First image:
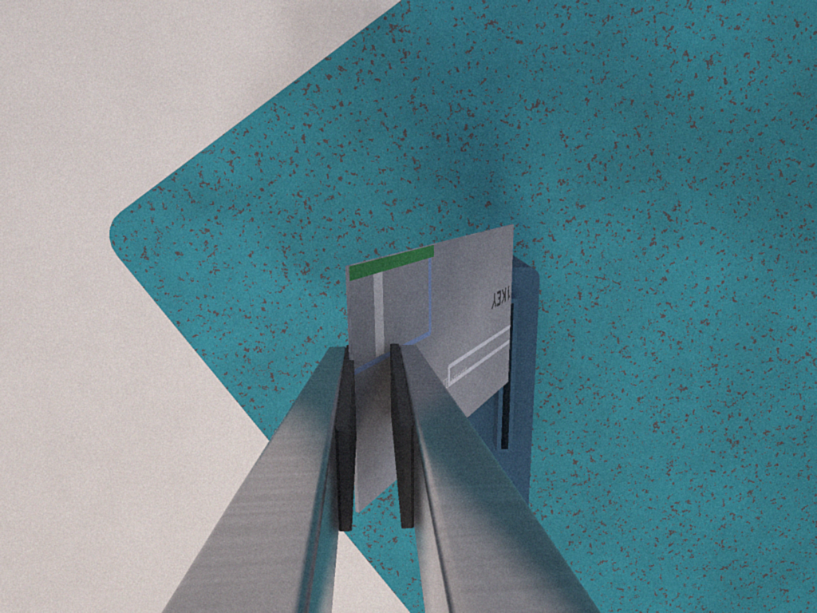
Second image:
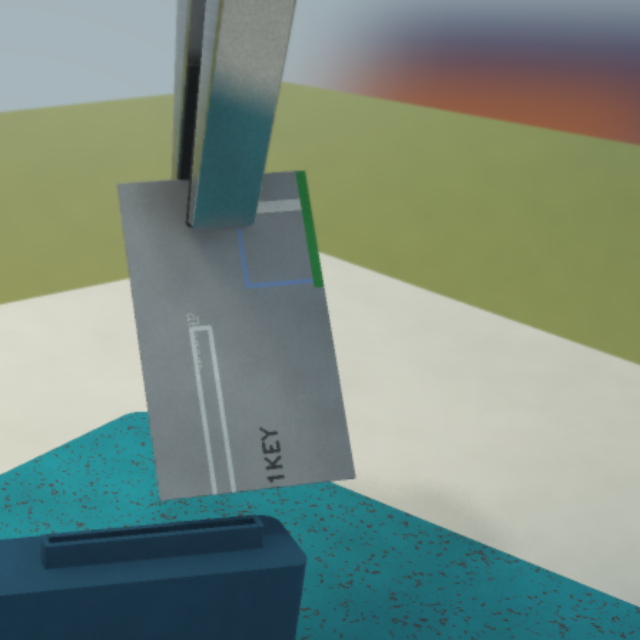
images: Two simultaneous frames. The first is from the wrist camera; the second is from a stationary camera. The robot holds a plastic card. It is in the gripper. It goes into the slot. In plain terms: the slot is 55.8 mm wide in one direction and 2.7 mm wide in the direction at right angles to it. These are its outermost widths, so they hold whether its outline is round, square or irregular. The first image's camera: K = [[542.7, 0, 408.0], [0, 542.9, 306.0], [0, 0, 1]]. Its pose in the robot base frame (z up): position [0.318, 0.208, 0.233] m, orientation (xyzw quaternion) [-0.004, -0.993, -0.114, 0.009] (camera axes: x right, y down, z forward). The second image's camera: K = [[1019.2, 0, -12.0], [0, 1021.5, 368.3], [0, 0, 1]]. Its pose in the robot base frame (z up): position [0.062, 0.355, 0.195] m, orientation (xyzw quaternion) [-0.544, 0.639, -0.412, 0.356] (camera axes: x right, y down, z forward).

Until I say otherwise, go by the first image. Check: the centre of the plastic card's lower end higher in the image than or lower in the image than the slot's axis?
Higher
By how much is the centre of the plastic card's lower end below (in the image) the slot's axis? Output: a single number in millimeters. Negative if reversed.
-29.0
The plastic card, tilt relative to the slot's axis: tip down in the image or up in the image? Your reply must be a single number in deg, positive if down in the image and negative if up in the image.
-1.5
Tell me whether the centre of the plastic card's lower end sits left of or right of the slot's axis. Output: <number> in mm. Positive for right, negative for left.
-2.0
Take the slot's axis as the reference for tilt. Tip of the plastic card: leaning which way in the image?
Right
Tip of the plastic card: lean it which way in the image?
Left
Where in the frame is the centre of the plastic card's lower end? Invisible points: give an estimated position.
[509, 305]
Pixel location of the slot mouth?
[507, 378]
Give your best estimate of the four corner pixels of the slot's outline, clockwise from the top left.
[506, 303], [513, 303], [508, 449], [500, 449]
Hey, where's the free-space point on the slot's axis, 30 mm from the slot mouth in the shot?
[526, 413]
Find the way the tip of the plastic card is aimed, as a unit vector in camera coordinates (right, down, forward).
[0.53, -0.22, 0.82]
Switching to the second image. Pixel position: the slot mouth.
[153, 530]
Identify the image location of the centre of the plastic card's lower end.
[259, 489]
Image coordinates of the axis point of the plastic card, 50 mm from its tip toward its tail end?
[231, 304]
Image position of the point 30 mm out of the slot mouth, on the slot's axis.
[160, 428]
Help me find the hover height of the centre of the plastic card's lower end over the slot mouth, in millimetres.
8.3 mm
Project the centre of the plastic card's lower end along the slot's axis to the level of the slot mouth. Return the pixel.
[256, 516]
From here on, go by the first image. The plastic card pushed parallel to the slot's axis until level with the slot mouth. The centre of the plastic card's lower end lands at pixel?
[504, 300]
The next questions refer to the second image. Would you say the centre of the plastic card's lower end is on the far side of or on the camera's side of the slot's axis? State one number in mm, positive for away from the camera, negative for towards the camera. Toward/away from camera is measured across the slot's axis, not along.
12.8
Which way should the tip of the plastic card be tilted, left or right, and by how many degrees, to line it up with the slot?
Left, 13.4 degrees
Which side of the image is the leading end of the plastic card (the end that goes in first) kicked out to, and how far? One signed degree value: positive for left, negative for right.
-13.4°
